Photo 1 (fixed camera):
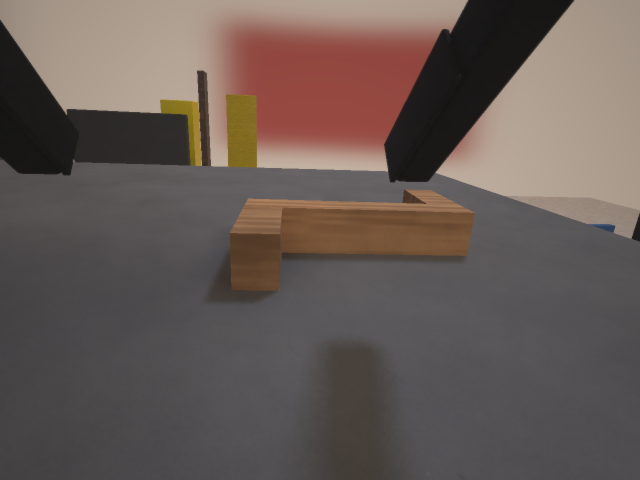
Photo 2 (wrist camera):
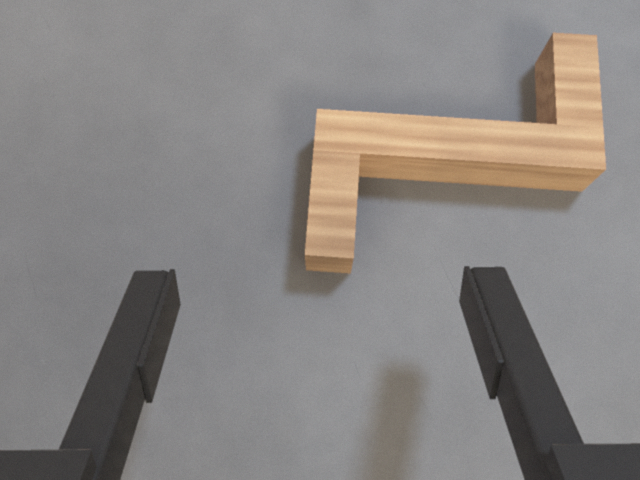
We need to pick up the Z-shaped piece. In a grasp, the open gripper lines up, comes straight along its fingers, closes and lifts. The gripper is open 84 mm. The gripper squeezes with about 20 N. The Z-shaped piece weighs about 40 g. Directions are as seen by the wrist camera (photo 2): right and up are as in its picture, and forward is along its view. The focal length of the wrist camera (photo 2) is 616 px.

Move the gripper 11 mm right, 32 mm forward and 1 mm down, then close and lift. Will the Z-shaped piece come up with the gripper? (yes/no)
no

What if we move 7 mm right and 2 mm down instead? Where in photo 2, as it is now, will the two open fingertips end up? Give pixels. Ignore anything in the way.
[202, 291] and [485, 288]

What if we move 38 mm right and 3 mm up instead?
[307, 276] and [590, 273]

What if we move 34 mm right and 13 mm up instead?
[293, 244] and [576, 241]
